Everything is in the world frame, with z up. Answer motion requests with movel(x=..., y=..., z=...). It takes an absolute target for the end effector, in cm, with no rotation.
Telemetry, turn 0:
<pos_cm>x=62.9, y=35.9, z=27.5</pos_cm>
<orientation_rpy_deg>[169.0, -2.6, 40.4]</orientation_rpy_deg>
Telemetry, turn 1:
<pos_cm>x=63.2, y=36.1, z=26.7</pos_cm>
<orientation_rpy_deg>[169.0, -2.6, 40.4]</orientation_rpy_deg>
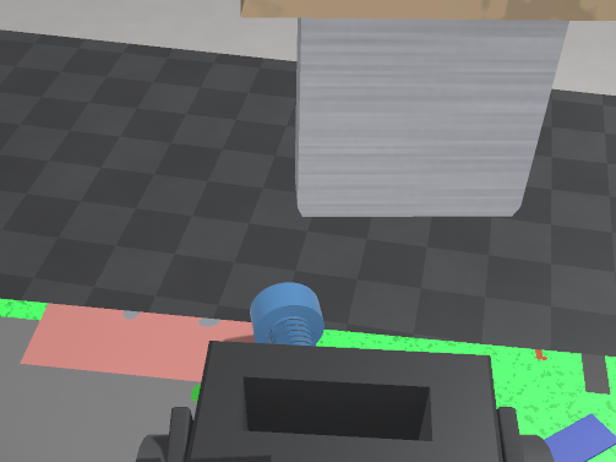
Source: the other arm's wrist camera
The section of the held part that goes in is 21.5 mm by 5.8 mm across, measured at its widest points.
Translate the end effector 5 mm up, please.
movel(x=63.2, y=36.1, z=27.2)
